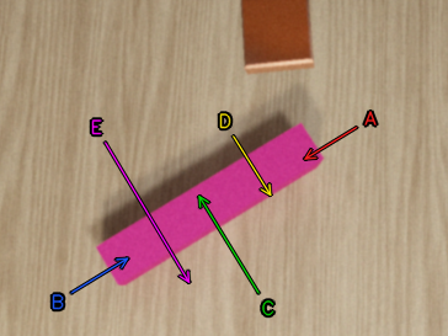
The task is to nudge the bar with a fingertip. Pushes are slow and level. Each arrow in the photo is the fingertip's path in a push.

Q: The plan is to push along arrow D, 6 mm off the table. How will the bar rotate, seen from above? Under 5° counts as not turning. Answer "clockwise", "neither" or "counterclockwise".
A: clockwise
